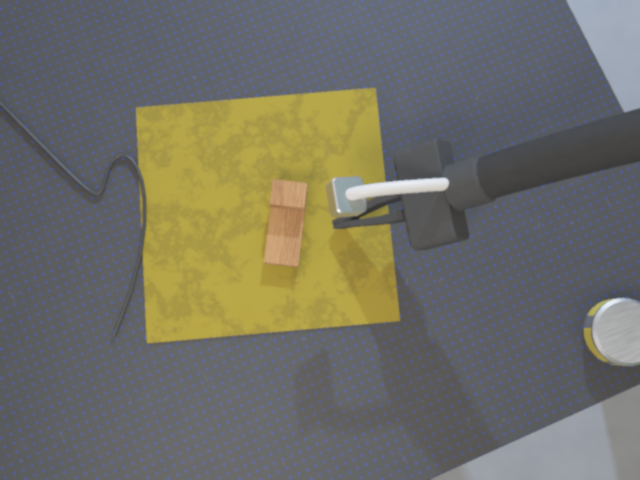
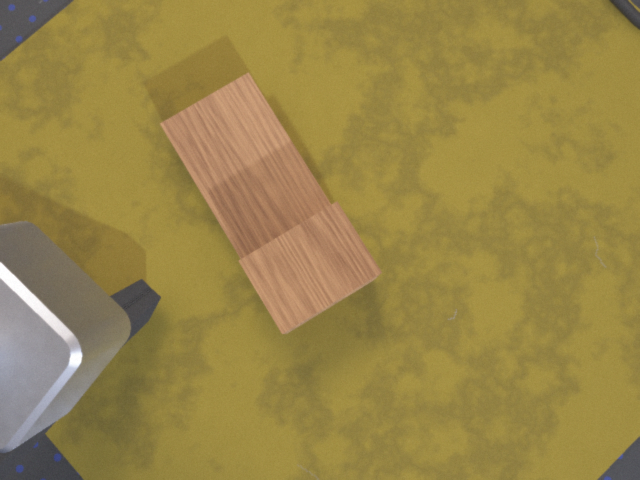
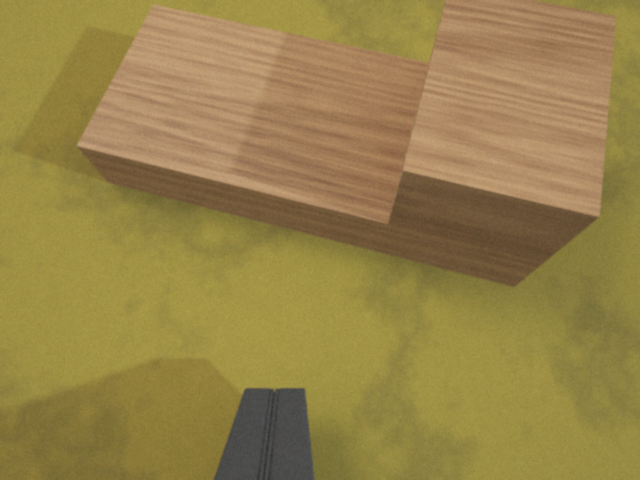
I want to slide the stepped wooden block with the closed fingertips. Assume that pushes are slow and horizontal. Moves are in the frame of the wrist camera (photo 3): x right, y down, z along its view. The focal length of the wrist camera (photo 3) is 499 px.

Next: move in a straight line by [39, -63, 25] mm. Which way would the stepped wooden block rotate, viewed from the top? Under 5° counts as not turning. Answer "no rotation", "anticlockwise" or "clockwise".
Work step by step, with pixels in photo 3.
The push goes from [277, 426] to [442, 140].
In photo 3, it goes mostly up.
The center of mass is at [367, 135]. Projected to the push's height, it's at [365, 150].
The push's line passes right of the center of mass.
Pushing up, right of the center of mass, turns it counterclockwise.
Answer: anticlockwise

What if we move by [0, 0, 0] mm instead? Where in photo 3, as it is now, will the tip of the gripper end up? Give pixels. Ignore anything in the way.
[277, 428]
